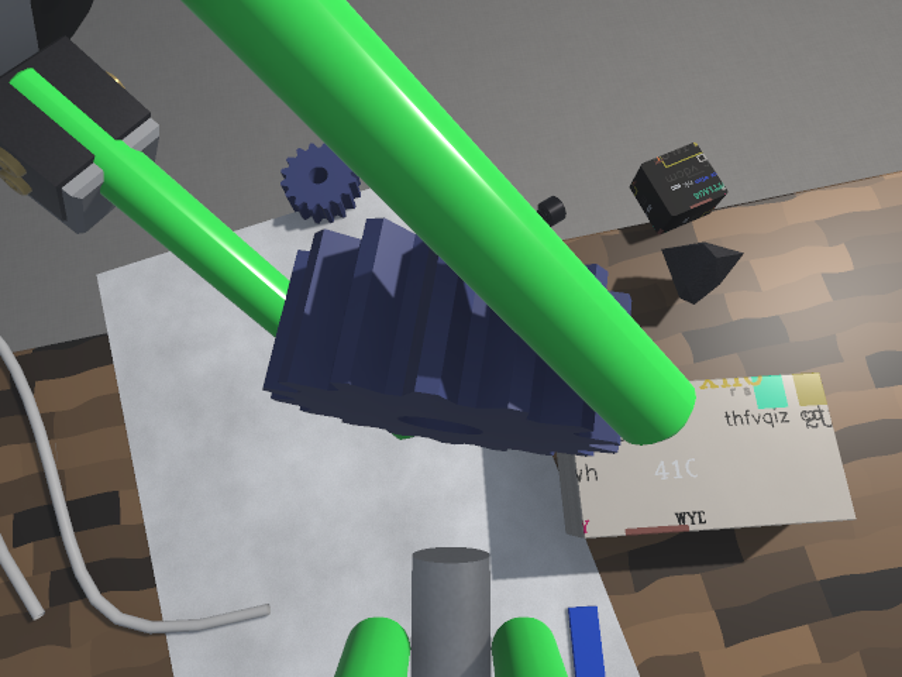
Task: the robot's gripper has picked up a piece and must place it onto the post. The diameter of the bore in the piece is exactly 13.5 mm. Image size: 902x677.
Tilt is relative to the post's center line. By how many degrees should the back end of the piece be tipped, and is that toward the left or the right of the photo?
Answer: 9.2°, toward the left.
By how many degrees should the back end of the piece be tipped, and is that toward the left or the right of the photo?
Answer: 9.2°, toward the left.
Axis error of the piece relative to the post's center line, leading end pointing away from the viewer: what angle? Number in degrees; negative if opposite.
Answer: -6.4
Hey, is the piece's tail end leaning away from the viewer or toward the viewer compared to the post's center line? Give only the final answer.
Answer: Away
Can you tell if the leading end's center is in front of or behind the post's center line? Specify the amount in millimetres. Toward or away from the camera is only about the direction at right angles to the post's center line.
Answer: 9.3 mm in front
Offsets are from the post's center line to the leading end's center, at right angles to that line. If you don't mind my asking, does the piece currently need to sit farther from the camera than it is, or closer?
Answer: farther
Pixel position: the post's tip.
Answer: (451, 554)
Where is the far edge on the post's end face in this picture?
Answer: (450, 546)
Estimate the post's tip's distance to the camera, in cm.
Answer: 10.0 cm
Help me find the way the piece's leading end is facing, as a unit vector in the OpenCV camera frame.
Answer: [-0.16, 0.95, -0.27]
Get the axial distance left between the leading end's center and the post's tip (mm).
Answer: 20.6
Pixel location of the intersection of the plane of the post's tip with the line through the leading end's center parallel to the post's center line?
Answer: (439, 567)
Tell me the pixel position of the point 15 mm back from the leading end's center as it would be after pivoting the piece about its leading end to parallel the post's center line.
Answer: (440, 329)
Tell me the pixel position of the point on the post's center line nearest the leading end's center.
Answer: (451, 426)
